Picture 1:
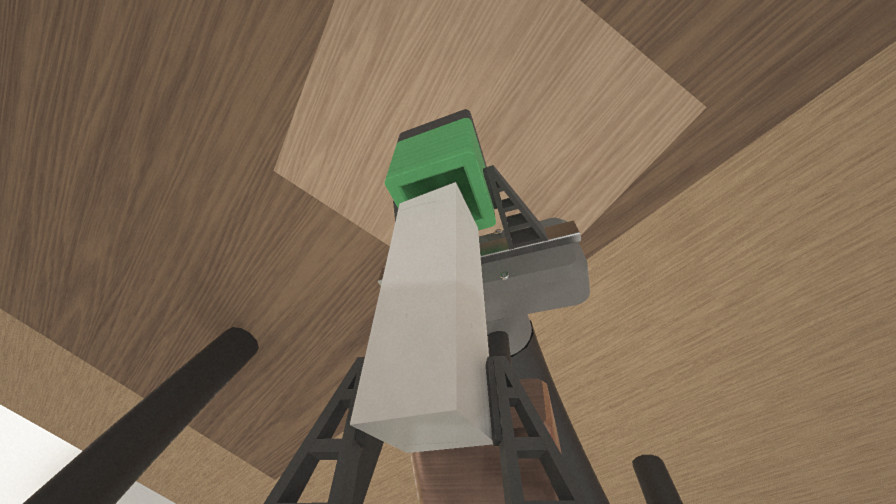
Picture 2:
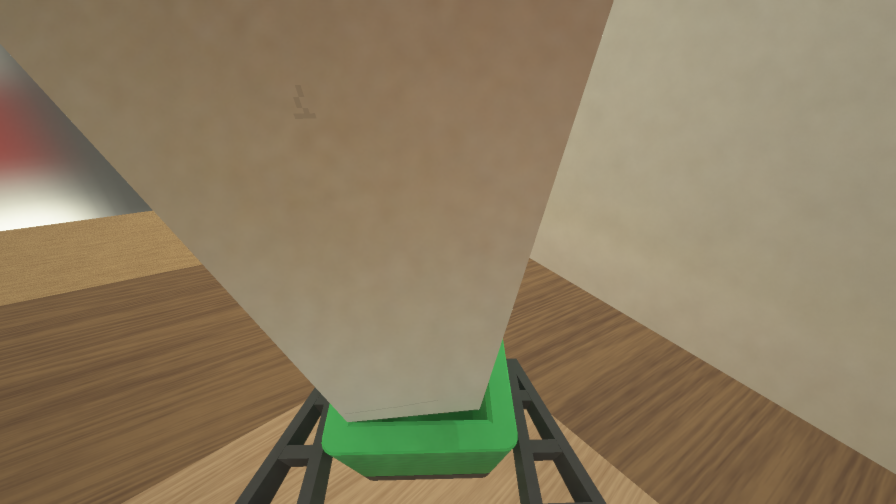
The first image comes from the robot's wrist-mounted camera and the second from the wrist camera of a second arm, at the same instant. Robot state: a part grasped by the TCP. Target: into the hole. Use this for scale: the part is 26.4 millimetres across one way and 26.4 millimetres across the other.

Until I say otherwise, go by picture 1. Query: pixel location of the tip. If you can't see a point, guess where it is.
(440, 216)
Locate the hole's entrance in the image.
(443, 204)
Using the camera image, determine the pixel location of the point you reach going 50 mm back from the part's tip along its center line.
(434, 308)
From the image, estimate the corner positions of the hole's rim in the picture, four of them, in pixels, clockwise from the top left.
(400, 187), (463, 167), (482, 220), (426, 235)
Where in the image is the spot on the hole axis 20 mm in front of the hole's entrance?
(441, 233)
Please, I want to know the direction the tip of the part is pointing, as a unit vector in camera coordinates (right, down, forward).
[0.02, -0.70, 0.72]
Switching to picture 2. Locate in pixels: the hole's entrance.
(423, 354)
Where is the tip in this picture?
(413, 352)
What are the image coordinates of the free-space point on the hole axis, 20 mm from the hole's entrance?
(418, 312)
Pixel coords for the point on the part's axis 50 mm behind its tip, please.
(381, 154)
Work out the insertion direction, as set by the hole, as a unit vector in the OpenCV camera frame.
[-0.02, 0.67, 0.74]
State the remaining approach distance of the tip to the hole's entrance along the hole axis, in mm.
5.7 mm
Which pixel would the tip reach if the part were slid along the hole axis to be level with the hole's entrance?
(415, 362)
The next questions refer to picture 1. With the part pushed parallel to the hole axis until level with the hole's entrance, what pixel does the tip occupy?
(440, 208)
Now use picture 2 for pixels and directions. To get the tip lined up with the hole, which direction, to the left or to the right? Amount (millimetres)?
Right, 2.2 mm
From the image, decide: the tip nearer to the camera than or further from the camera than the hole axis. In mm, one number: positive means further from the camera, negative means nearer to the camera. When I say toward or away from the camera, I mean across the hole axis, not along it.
-1.5
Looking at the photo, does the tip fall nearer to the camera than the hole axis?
Yes
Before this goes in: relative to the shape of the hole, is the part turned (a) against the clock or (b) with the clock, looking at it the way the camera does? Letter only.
a
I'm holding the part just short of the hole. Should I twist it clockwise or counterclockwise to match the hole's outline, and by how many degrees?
Clockwise, 4 degrees.
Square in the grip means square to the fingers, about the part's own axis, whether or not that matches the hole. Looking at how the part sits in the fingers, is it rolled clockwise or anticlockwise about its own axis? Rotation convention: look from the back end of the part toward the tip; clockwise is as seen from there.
Anticlockwise
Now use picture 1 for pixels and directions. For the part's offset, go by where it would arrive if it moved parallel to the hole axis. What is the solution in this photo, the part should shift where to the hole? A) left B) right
B
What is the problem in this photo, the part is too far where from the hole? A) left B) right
A
